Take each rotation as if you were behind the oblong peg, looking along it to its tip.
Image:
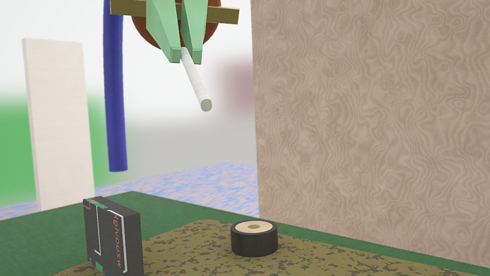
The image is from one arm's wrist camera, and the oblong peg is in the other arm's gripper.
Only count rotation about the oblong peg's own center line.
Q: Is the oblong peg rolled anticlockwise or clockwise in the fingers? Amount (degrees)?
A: 13 degrees clockwise

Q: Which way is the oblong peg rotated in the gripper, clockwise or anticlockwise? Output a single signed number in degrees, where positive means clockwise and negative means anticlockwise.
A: 13
